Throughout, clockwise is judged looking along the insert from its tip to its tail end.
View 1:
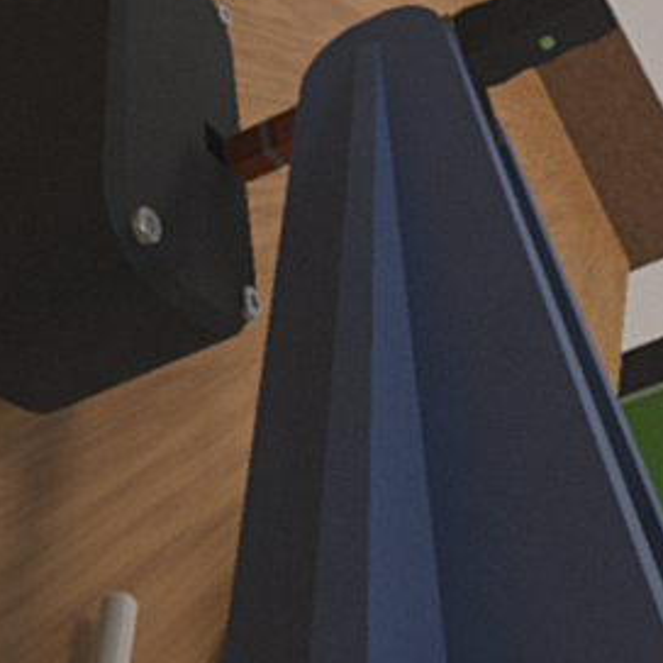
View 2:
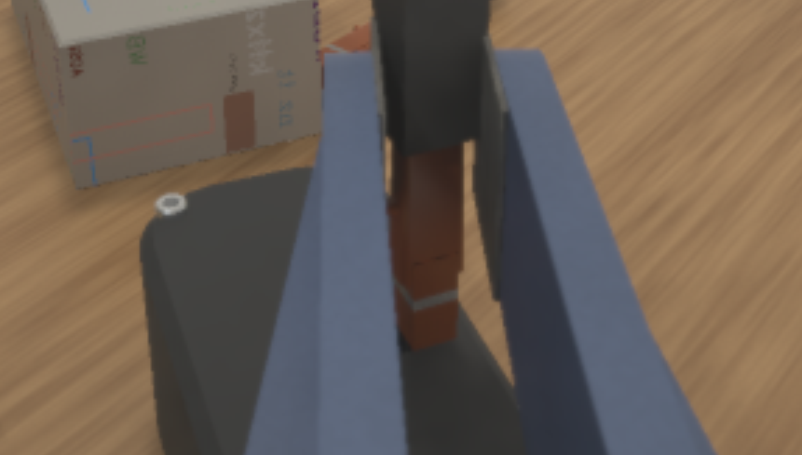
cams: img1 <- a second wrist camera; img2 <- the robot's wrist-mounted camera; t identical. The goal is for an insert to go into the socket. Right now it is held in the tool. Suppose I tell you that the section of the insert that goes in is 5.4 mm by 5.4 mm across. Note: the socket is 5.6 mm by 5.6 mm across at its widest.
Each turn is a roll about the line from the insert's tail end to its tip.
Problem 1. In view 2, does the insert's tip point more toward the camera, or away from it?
away
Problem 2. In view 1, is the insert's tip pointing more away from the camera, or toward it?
away
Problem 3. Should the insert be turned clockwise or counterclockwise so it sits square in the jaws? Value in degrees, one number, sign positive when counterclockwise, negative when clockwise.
21
